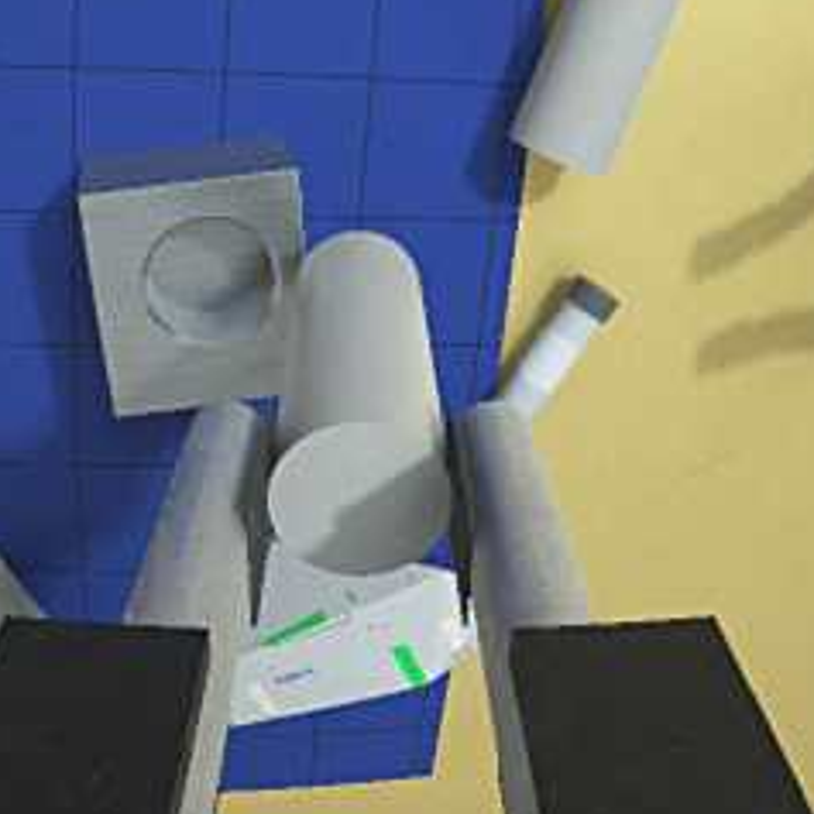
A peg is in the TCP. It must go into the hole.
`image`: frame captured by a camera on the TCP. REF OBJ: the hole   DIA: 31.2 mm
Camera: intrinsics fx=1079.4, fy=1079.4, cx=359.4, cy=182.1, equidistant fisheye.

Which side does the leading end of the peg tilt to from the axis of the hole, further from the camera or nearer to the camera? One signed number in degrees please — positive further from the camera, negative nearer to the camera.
4
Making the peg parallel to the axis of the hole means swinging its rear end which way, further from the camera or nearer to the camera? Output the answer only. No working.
further
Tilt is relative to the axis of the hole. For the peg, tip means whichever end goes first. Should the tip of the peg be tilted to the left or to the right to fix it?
The tip should be tilted to the left.
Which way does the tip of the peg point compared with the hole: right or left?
Right
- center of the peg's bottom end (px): (357, 289)
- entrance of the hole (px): (210, 283)
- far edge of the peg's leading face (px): (374, 344)
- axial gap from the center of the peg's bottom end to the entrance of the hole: 12 mm
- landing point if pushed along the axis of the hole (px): (348, 271)
